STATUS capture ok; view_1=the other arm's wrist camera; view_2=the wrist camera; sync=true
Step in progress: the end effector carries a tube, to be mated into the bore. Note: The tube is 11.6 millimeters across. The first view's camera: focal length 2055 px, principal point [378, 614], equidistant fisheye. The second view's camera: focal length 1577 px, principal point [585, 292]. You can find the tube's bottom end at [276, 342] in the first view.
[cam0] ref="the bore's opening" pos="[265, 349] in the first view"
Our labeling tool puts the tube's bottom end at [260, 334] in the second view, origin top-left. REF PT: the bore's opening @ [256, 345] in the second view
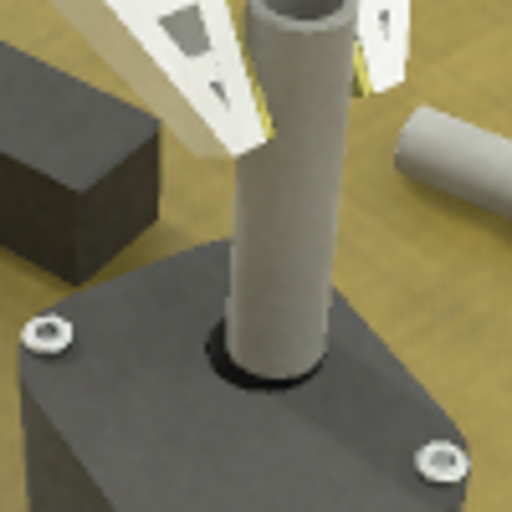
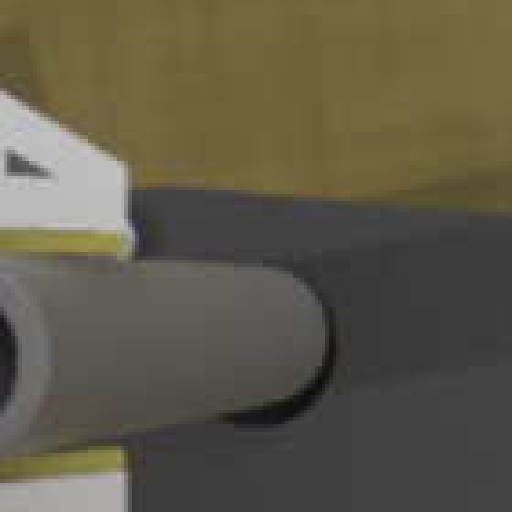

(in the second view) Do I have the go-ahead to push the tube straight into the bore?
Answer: Yes. It's lined up and straight, so guide it straight in.
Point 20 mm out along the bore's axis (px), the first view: [273, 224]
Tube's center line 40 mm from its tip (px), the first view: [296, 76]
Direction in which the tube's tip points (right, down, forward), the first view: [-0.09, 0.59, 0.80]
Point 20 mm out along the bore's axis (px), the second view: [164, 355]
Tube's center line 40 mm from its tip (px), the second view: [36, 352]
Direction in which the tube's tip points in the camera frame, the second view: [0.12, 0.00, 0.99]
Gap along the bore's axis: 1.2 mm
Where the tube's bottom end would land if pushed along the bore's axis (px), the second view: [265, 334]
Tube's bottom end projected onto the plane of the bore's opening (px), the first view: [275, 349]
